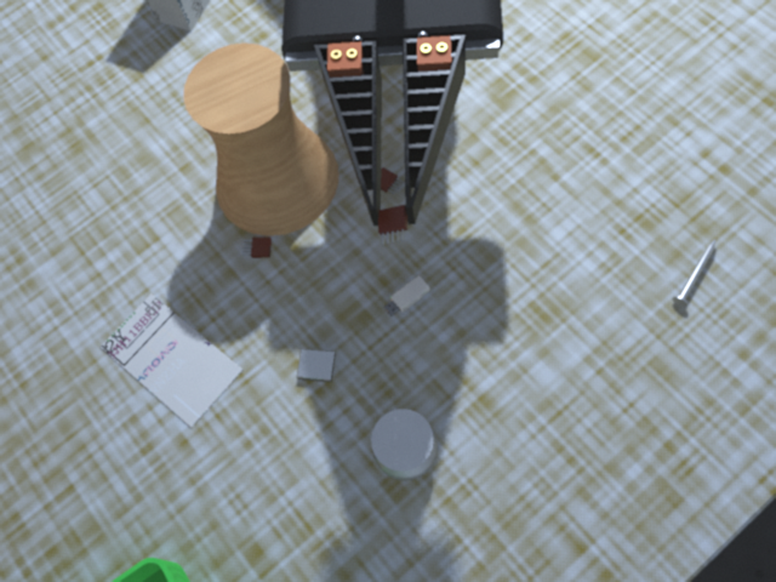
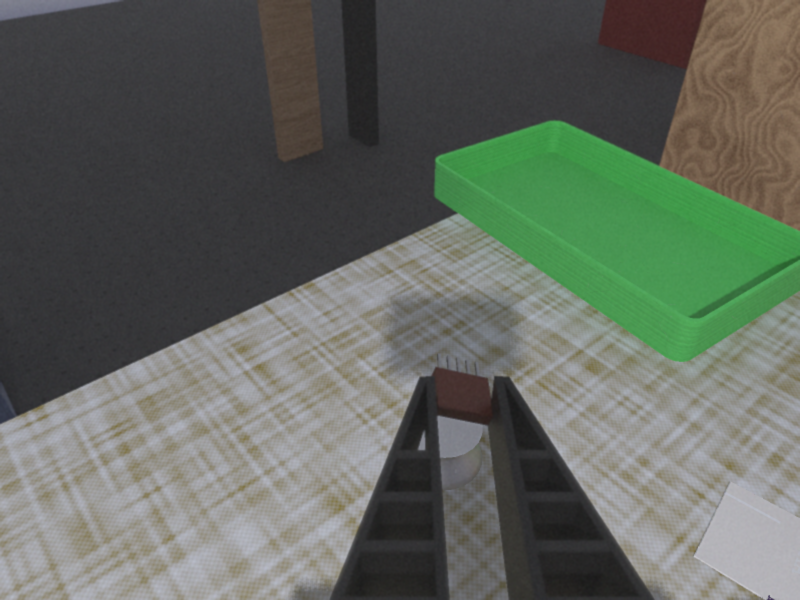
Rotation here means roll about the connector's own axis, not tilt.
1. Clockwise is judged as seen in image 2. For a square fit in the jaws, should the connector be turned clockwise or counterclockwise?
counterclockwise
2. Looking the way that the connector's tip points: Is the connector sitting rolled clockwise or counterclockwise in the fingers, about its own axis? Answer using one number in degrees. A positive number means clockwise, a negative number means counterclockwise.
17.7
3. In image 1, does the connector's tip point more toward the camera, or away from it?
toward
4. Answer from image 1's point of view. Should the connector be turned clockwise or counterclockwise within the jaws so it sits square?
clockwise
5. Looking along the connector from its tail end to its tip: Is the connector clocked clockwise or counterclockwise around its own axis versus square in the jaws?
clockwise
